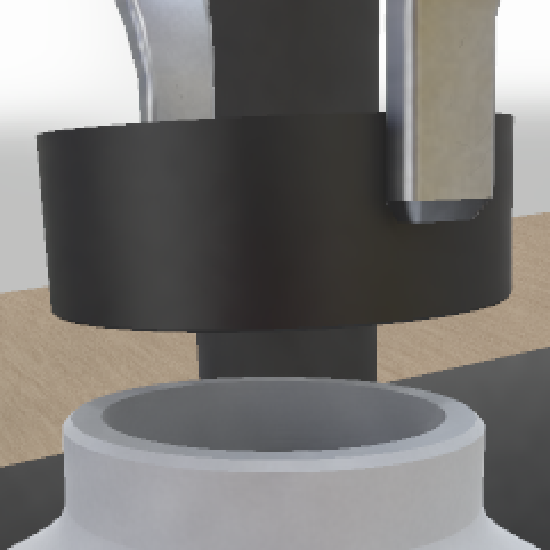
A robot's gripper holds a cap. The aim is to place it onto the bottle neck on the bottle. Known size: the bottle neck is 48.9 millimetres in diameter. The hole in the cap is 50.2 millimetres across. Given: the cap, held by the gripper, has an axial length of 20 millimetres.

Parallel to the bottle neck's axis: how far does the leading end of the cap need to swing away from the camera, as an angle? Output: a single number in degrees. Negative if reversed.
-1

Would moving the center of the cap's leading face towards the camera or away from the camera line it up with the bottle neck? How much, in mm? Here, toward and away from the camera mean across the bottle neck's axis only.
4.3 mm towards

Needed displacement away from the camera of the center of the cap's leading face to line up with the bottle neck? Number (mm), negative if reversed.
-4.3

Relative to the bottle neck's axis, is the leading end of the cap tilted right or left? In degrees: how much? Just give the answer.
2° right

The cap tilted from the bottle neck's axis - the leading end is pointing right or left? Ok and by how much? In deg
2° right

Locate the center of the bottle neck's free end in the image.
(273, 410)

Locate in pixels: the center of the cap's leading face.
(280, 298)

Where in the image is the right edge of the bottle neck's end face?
(472, 410)

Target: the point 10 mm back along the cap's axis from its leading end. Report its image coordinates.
(277, 212)

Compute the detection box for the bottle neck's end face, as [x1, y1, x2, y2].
[71, 376, 476, 459]

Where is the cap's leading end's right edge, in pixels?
(505, 289)

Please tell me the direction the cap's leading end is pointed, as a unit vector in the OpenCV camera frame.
[0.04, 0.97, 0.23]

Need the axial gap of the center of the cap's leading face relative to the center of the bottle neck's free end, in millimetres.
12.8

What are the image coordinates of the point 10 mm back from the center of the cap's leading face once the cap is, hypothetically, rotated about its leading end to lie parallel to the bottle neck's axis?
(280, 212)

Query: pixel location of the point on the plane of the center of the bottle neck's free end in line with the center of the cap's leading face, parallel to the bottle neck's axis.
(280, 403)
